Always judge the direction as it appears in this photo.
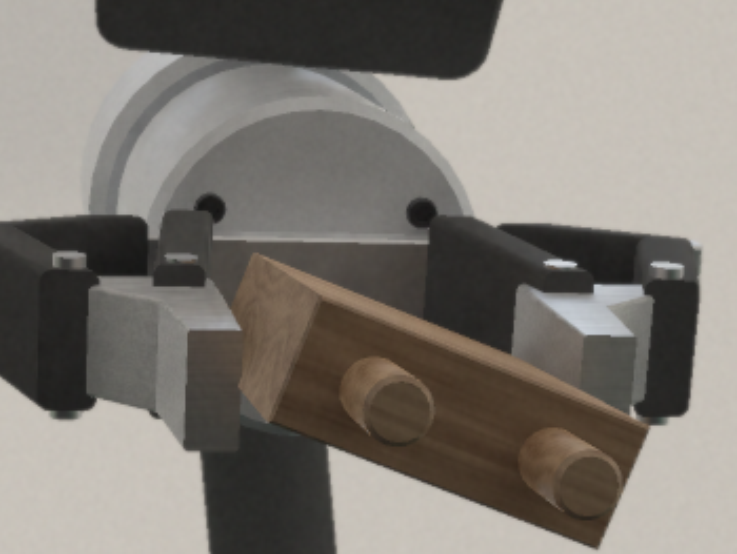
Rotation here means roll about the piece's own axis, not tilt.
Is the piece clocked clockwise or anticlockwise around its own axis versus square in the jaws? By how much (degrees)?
clockwise, 21°
